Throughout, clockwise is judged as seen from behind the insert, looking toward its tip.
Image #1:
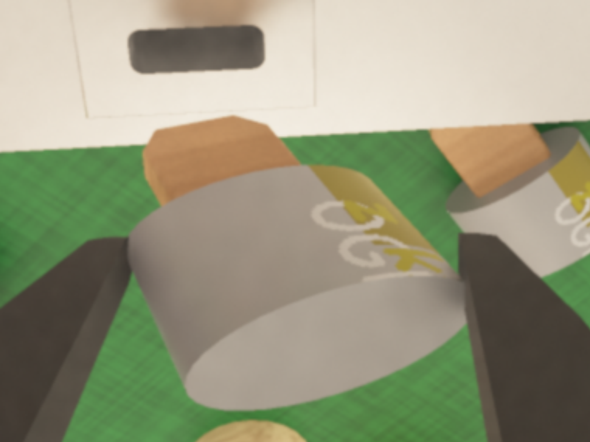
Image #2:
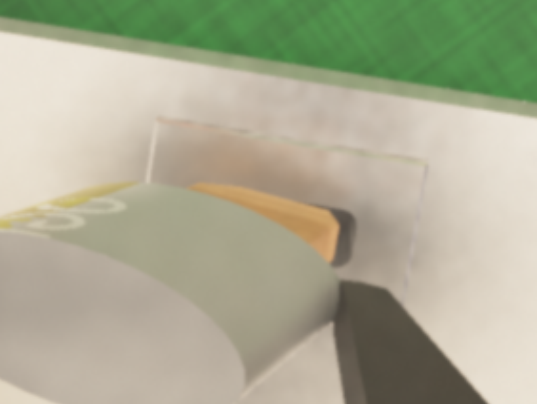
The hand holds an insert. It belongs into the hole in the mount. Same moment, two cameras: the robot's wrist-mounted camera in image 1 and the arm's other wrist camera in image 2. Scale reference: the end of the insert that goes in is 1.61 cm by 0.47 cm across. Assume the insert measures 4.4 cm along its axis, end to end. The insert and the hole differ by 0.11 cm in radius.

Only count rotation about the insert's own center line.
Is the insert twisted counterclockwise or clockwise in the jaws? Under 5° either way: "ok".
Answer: ok
